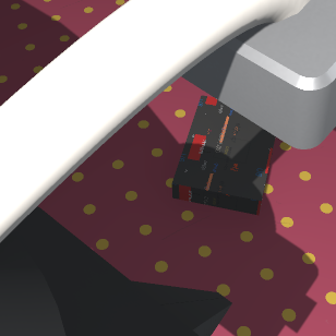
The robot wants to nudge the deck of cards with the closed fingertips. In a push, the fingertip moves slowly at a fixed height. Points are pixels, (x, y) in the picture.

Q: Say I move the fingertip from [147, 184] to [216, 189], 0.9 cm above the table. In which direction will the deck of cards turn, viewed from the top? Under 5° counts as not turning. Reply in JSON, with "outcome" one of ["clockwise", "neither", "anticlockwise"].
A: {"outcome": "anticlockwise"}
